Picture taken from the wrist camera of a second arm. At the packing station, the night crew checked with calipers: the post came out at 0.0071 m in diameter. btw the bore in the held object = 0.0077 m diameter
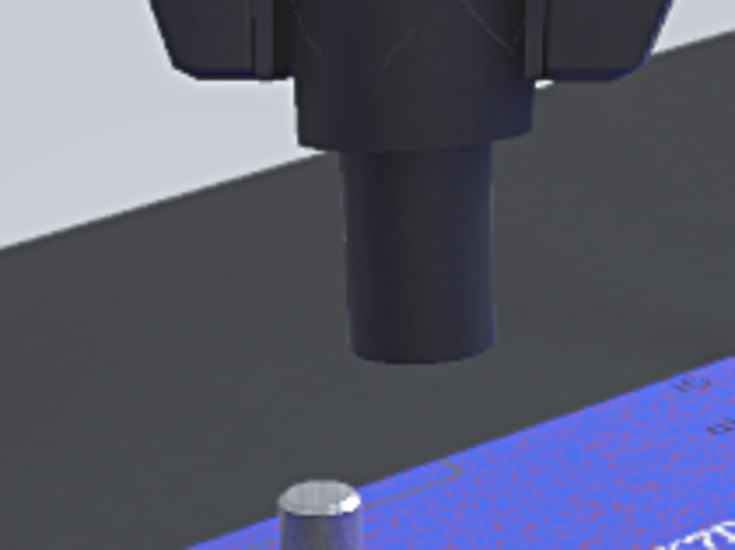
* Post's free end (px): (319, 493)
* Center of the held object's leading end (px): (421, 346)
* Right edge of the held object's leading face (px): (494, 342)
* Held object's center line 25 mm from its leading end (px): (411, 38)
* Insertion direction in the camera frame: [0.05, 0.92, 0.39]
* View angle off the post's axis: 69°
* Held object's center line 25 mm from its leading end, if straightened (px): (420, 38)
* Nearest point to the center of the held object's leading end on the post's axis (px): (315, 364)
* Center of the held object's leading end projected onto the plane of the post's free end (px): (422, 473)
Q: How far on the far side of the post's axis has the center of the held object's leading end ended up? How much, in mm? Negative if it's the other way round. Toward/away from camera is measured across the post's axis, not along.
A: 4.4
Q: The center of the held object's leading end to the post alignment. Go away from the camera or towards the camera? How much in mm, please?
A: Towards, 4.4 mm
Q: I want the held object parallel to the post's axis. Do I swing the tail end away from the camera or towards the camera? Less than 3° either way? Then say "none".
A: none
